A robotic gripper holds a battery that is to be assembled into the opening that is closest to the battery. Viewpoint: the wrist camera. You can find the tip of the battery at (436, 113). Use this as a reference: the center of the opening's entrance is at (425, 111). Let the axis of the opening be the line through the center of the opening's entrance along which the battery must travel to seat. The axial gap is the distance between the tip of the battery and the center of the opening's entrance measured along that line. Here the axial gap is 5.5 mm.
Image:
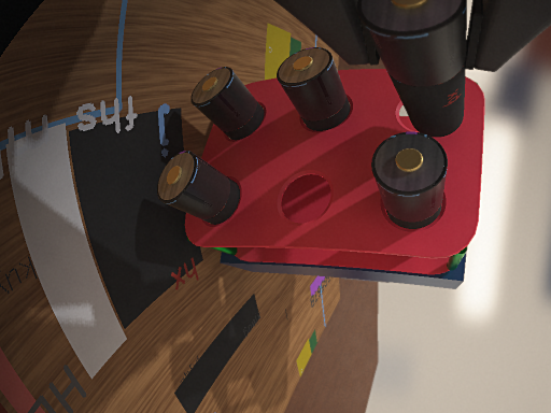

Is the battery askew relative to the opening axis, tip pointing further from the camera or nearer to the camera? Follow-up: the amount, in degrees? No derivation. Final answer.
17° further
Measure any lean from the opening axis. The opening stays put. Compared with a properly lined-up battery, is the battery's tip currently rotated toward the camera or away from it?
The tip is rotated 17° away from the camera.
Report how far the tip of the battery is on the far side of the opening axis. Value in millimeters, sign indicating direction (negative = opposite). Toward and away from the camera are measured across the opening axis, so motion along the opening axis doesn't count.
-5.2
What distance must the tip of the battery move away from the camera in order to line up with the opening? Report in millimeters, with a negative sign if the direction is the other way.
+5.2
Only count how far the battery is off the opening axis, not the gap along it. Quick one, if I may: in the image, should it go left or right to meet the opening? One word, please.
left
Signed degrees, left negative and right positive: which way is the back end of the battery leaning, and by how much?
-5°
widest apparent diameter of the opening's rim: 52 px
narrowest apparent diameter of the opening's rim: 38 px
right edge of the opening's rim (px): (451, 112)
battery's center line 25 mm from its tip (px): (431, 87)
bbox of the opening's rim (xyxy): [398, 93, 451, 131]
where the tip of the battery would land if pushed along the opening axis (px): (436, 121)
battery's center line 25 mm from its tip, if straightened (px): (438, 70)
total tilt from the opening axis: 17°
